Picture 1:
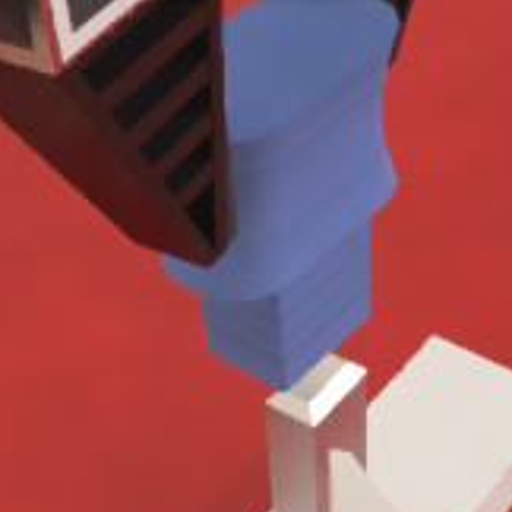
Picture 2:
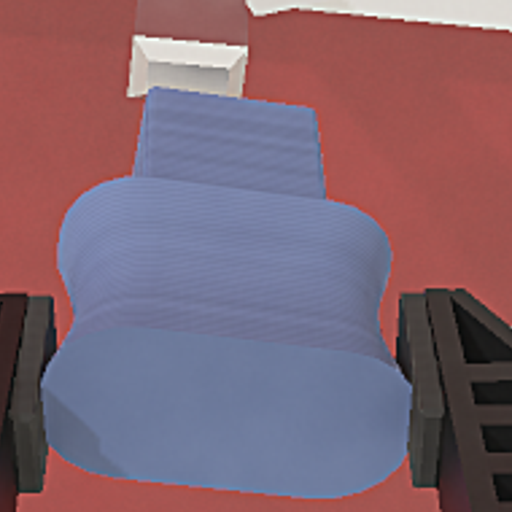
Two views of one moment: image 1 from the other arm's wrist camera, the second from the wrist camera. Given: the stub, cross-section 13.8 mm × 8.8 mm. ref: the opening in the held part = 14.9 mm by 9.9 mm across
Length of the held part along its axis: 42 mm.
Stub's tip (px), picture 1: [316, 376]
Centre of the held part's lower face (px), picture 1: [289, 332]
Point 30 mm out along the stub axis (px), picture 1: [310, 212]
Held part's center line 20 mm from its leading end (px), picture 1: [281, 216]
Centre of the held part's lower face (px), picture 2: [222, 147]
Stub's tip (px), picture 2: [187, 81]
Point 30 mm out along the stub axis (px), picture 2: [181, 234]
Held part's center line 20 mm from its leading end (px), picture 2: [225, 258]
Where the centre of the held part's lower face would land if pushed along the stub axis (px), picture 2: [222, 92]
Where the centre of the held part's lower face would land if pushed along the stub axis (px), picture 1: [292, 391]

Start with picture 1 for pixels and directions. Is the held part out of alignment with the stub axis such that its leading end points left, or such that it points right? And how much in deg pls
0.7 degrees right

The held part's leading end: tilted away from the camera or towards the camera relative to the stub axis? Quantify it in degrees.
0.4 degrees away

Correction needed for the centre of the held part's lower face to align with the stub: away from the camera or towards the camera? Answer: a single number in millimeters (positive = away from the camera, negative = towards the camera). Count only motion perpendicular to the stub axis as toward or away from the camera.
2.9

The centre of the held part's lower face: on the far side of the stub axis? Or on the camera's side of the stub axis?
Camera's side

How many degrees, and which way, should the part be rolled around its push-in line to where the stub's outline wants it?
3.2° counterclockwise.

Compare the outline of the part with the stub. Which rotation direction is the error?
Clockwise

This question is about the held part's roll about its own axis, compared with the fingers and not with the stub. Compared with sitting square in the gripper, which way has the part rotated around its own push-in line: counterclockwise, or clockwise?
It has rotated clockwise, by 10.3 degrees.

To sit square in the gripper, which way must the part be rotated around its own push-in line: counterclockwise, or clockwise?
It must be rotated counterclockwise, by 10.3 degrees.

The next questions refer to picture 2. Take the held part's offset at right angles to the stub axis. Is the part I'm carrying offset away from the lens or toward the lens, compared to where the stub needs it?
It's offset away from the lens.
